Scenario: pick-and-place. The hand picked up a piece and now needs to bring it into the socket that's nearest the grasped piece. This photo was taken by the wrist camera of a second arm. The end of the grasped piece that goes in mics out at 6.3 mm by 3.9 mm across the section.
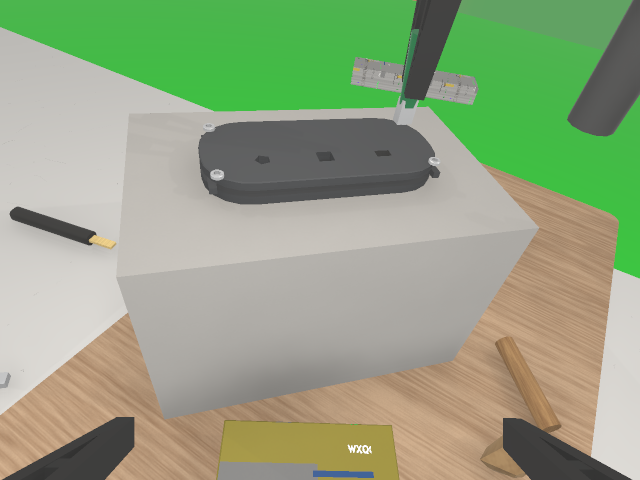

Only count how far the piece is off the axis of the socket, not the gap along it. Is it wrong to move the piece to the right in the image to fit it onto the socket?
Yes
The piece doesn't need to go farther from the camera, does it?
Yes, it does.
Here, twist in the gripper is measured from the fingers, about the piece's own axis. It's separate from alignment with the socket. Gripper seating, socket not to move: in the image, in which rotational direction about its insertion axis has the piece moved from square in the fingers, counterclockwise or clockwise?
Counterclockwise
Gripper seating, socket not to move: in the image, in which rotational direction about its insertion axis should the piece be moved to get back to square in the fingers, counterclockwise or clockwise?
Clockwise
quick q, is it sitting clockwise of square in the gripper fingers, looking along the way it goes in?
no
